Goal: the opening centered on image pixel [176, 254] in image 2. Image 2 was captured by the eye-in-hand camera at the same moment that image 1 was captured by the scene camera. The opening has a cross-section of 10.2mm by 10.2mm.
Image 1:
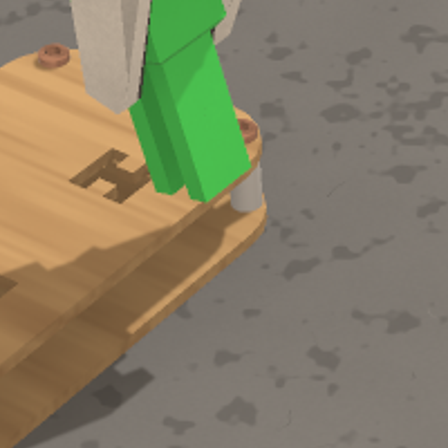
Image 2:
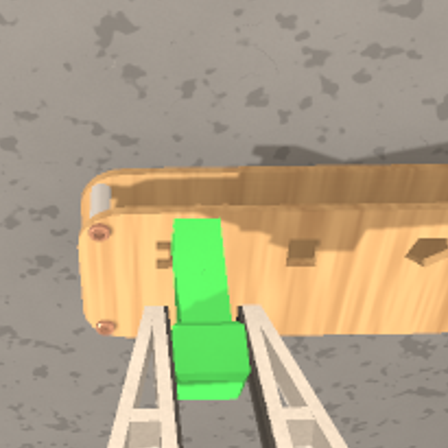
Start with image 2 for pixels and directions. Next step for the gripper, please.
Tilt the held insert's rear end 14° to the near side, pivoting on its leading end. Move the held insert 4.7 mm left and 19.7 mm to the far side. Then push it straight in.
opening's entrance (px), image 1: (116, 175)
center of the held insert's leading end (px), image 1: (203, 179)
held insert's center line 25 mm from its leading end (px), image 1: (153, 23)
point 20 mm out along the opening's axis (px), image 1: (102, 63)
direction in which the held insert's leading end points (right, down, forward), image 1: [0.19, 0.81, 0.55]
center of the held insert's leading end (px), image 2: (195, 229)
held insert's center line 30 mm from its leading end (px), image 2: (207, 372)
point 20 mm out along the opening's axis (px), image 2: (181, 327)
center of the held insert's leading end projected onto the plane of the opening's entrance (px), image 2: (192, 197)
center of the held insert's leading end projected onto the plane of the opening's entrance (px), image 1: (208, 232)
